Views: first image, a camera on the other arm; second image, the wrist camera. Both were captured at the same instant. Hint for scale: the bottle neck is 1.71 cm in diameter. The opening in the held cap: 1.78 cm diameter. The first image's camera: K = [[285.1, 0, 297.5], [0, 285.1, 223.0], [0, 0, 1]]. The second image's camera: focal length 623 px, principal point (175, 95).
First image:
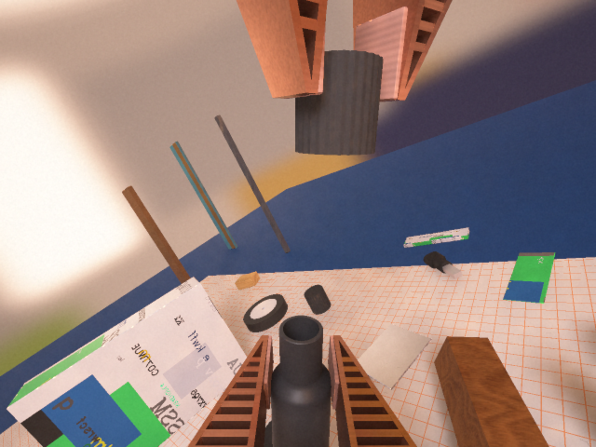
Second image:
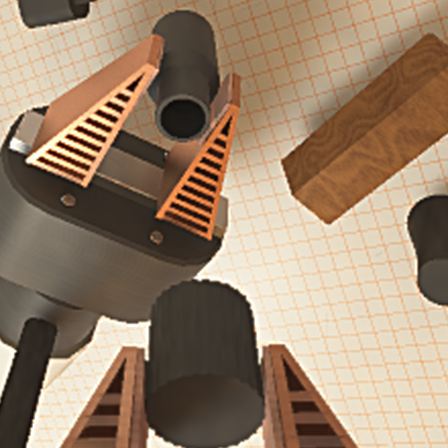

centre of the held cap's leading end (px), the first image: (334, 151)
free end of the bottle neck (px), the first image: (301, 328)
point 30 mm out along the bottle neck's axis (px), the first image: (301, 256)
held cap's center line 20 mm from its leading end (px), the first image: (337, 73)
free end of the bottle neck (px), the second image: (182, 118)
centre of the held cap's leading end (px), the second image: (201, 317)
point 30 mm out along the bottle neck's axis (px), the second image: (182, 174)
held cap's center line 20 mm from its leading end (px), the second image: (204, 399)
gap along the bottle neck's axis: 0.0666 m
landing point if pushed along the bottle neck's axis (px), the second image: (195, 152)
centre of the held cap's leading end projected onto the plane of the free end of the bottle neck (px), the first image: (327, 344)

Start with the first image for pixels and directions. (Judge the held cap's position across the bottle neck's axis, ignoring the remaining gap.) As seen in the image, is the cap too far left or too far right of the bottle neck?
Too far right

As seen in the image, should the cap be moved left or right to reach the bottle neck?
Left

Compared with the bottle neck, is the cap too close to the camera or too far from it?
Too close

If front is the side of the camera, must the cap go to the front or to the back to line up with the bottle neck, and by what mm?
To the back, 8.1 mm.

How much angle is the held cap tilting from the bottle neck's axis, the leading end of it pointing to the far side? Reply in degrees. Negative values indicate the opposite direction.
1
